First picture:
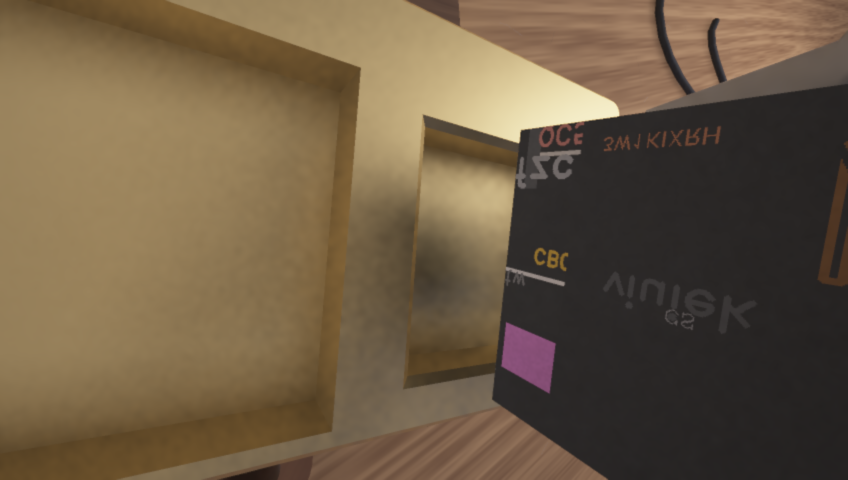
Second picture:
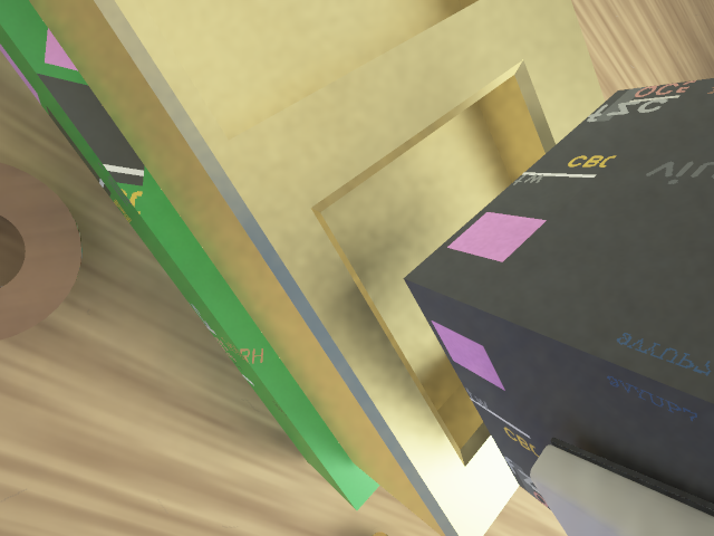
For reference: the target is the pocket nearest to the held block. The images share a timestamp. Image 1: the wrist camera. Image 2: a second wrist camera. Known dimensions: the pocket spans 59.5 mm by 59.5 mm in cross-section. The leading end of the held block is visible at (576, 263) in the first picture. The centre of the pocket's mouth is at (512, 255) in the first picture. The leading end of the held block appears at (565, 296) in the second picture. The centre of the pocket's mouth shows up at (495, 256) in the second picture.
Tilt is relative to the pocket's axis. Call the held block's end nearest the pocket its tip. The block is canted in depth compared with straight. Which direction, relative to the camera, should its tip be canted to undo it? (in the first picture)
Away from the camera
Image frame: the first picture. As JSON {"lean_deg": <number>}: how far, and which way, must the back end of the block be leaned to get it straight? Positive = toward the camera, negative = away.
{"lean_deg": 7}
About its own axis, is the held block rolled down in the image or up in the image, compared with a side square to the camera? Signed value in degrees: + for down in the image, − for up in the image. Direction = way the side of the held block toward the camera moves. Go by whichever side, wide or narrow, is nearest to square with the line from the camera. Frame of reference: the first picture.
+9
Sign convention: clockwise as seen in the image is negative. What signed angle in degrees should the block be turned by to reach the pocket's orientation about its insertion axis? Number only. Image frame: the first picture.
-4
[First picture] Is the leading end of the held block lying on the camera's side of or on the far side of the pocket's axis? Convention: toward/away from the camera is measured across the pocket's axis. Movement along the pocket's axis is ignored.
Far side
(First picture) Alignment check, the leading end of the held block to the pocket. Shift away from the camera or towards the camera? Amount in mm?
Towards, 8.7 mm
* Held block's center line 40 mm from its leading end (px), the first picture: (812, 312)
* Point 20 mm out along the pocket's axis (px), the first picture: (577, 260)
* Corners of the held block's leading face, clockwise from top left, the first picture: (519, 129), (637, 166), (612, 346), (491, 399)
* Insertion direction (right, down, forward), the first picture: [-0.51, 0.00, 0.86]
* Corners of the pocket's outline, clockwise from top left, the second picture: (325, 211), (521, 71), (604, 284), (466, 453)
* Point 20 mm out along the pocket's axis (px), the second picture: (583, 258)
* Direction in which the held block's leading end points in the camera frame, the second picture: [-0.48, -0.18, 0.86]
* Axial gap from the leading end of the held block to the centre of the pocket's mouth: 13.7 mm
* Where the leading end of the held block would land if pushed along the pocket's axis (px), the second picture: (508, 290)
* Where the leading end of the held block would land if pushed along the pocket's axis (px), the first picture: (534, 259)
